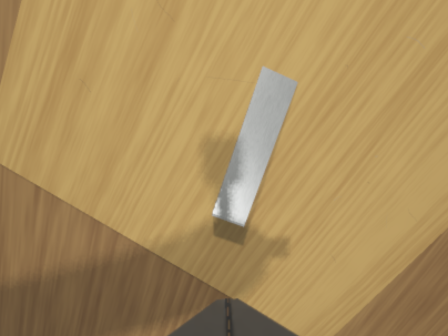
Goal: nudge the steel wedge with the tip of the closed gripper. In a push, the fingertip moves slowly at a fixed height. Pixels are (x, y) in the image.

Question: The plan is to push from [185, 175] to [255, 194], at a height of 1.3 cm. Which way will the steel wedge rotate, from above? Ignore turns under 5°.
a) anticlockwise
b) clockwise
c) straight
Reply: a
